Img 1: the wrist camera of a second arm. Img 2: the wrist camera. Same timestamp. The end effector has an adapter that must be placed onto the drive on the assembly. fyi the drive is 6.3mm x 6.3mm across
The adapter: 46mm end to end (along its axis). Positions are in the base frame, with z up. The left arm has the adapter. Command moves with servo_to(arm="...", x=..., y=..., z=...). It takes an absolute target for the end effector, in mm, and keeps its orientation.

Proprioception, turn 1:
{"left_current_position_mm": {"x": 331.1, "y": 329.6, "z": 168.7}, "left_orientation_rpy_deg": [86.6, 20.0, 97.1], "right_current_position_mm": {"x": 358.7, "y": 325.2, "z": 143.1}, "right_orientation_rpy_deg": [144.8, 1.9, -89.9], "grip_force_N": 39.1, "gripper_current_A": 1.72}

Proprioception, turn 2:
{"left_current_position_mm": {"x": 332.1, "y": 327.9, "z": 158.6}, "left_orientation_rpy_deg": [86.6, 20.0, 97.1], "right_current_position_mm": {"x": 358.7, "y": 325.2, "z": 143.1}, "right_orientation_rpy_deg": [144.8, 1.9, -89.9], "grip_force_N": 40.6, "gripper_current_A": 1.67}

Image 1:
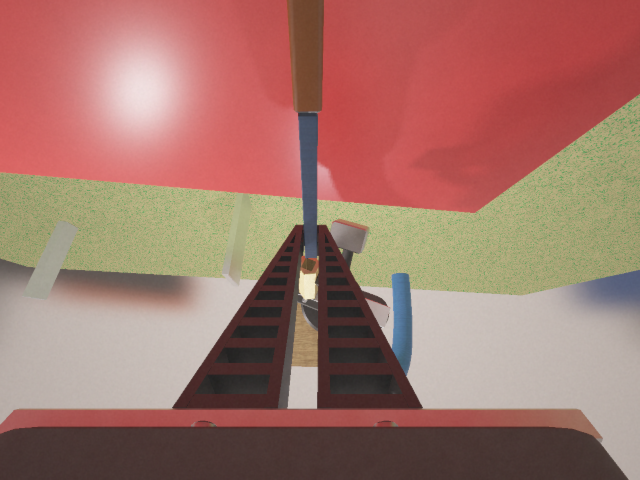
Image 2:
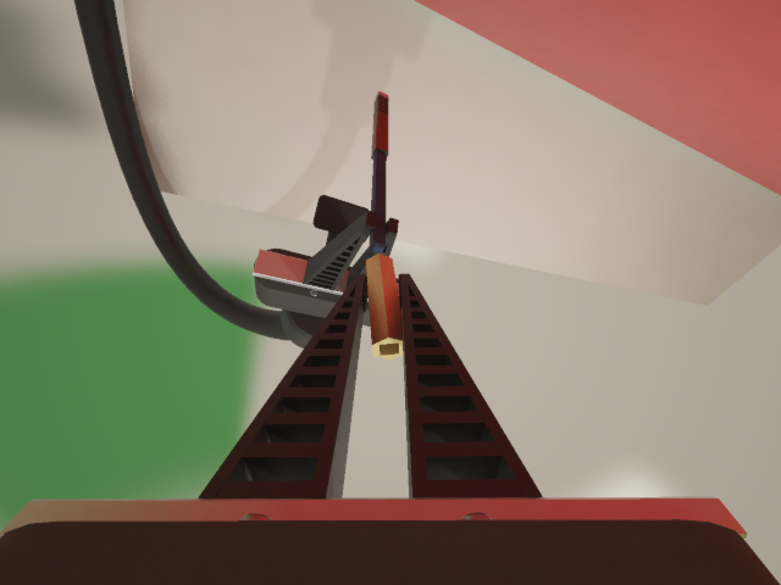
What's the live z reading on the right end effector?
143.1 mm
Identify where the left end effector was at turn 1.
{"x": 331.1, "y": 329.6, "z": 168.7}
